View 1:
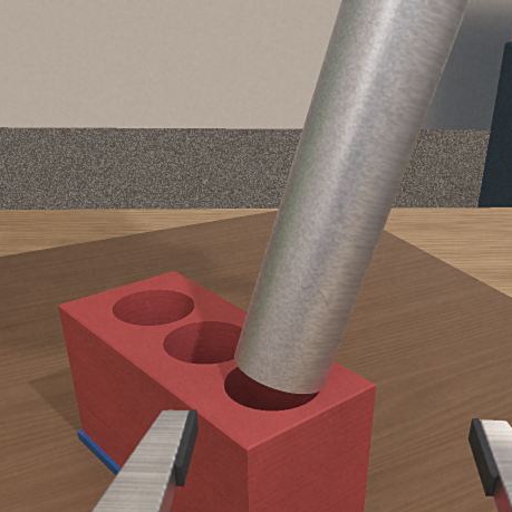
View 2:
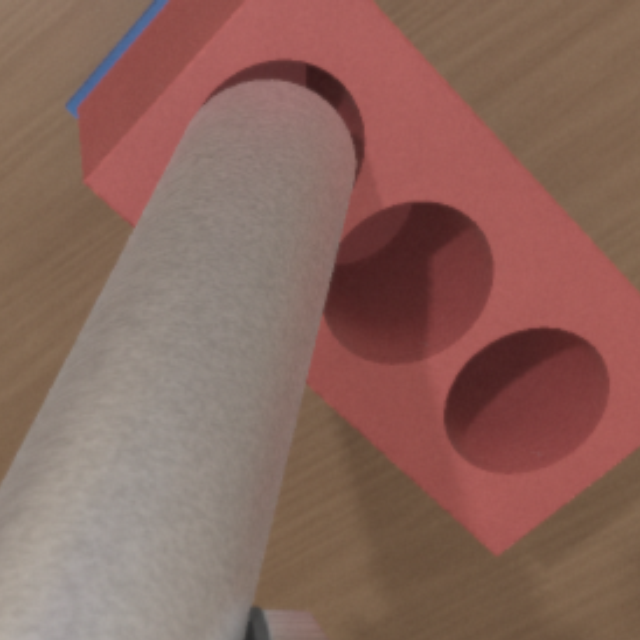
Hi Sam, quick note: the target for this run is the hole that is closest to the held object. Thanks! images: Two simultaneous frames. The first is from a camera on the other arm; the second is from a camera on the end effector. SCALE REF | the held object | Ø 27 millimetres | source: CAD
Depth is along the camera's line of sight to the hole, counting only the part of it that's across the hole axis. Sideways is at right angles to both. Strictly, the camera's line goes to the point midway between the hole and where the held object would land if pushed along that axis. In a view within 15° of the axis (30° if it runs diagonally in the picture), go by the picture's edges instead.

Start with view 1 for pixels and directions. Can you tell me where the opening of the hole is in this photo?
(272, 383)
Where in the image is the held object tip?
(280, 368)
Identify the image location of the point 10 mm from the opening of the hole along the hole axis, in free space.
(272, 352)
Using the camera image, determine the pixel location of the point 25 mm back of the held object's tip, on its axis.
(307, 287)
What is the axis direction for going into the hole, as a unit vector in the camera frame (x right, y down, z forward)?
[-0.02, 0.83, 0.56]
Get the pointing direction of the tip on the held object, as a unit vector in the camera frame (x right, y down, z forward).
[-0.31, 0.85, 0.44]
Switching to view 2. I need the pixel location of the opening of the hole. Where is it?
(274, 154)
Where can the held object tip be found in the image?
(264, 169)
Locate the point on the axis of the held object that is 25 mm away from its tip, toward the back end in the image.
(237, 241)
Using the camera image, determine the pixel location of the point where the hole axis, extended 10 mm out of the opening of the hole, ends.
(284, 172)
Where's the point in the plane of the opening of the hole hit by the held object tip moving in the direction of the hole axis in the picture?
(260, 162)
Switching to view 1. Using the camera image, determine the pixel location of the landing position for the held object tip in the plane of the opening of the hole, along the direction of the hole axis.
(280, 381)
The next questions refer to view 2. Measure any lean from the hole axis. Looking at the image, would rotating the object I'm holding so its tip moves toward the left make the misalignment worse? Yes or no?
No
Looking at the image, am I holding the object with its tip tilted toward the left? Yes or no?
No
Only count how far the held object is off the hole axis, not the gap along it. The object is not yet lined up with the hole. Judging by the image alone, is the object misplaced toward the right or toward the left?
Toward the left
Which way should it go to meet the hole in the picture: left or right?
Right
